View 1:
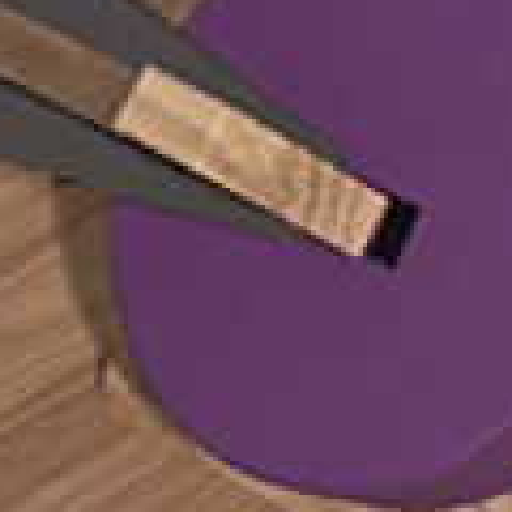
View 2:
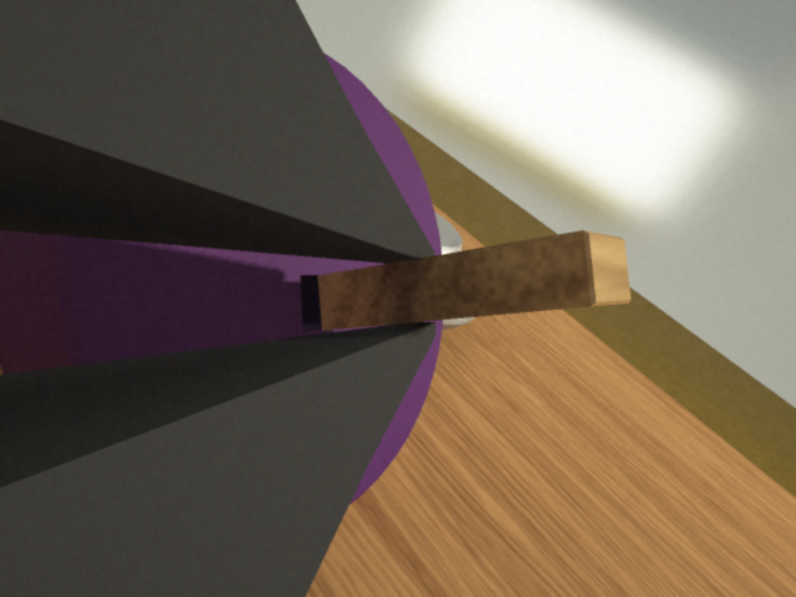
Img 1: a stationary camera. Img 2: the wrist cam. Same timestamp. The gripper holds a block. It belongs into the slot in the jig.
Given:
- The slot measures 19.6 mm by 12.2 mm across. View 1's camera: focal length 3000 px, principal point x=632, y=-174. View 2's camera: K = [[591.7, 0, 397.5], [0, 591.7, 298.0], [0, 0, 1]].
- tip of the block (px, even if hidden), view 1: x=335, y=208
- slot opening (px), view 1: x=365, y=219
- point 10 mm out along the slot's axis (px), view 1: x=337, y=209
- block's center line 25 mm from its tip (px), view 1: x=266, y=170
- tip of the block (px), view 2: x=348, y=302
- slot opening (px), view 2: x=332, y=301
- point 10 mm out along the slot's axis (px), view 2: x=366, y=300
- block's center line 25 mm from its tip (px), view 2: x=444, y=290
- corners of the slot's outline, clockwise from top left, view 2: x=300, y=275, x=359, y=273, x=361, y=323, x=302, y=331
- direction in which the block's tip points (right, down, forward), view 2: [-0.79, 0.10, 0.60]
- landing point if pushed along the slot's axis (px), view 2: x=325, y=302
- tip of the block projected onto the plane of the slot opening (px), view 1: x=354, y=216
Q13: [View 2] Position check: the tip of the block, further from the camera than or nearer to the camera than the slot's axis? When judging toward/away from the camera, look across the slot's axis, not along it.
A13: nearer
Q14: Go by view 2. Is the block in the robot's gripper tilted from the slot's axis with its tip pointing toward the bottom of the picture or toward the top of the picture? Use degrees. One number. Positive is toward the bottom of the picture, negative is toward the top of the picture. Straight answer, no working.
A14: 5
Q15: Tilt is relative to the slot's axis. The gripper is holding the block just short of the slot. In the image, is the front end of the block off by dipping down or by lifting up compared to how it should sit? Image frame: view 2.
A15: down
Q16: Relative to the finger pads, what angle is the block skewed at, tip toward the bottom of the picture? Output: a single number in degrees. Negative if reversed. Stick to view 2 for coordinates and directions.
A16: 5
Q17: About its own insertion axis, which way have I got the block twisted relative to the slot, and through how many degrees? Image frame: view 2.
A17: Clockwise, through 2 degrees.
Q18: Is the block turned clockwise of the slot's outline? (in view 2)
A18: Yes.
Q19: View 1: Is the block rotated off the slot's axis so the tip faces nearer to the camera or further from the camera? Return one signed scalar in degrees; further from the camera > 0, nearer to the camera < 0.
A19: 0
